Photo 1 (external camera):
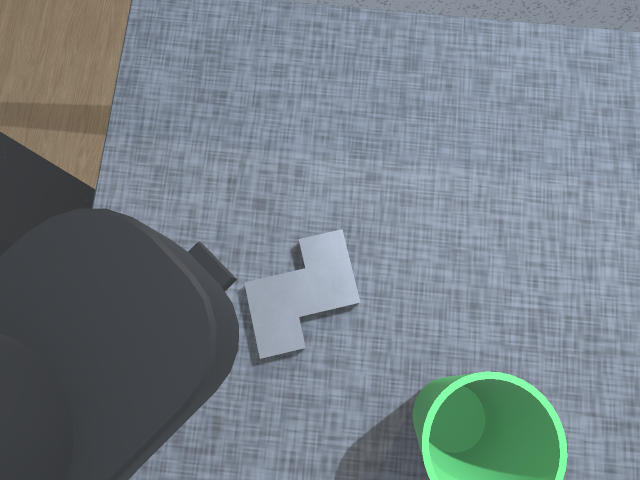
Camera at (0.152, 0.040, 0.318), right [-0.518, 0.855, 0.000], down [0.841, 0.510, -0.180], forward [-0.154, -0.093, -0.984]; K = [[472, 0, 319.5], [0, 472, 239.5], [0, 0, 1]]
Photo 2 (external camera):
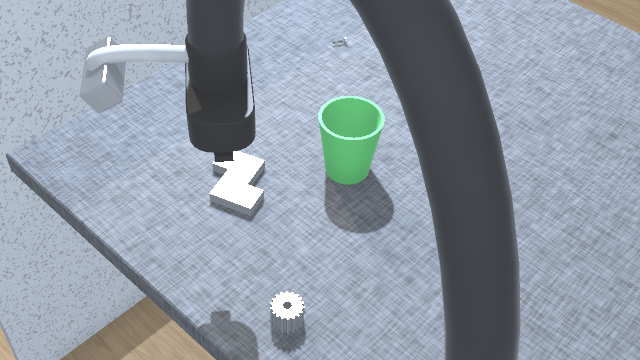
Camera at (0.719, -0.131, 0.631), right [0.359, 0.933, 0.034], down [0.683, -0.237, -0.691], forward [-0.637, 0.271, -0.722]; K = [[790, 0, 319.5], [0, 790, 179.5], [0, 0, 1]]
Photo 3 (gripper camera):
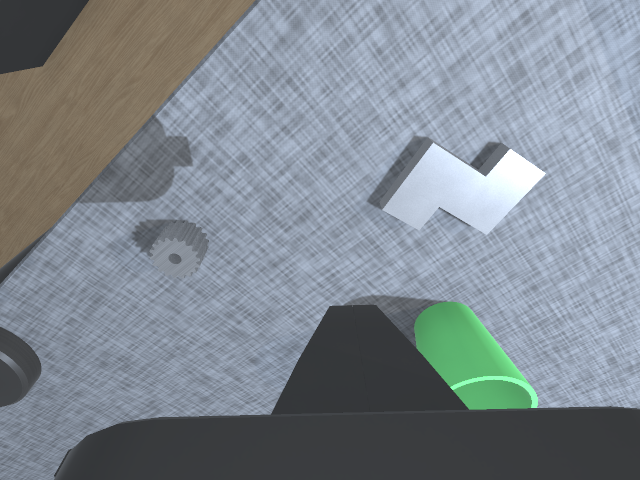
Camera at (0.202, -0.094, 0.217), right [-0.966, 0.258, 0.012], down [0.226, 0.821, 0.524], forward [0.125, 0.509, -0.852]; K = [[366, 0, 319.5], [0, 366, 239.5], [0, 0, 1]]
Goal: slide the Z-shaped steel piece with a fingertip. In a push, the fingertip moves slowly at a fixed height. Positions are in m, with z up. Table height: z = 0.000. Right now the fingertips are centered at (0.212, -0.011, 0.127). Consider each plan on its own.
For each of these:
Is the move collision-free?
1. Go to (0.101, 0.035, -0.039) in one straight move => No.
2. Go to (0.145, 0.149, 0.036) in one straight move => No.
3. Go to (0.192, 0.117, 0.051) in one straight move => No.
